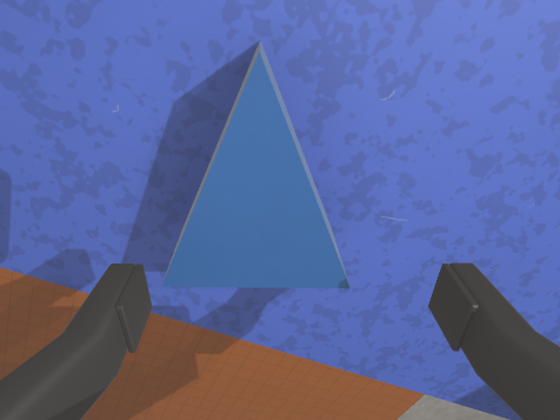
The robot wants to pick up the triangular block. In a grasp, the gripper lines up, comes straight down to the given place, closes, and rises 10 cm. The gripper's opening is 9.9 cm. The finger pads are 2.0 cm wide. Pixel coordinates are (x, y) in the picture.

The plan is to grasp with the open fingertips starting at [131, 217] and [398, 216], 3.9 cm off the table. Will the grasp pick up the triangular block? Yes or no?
Yes
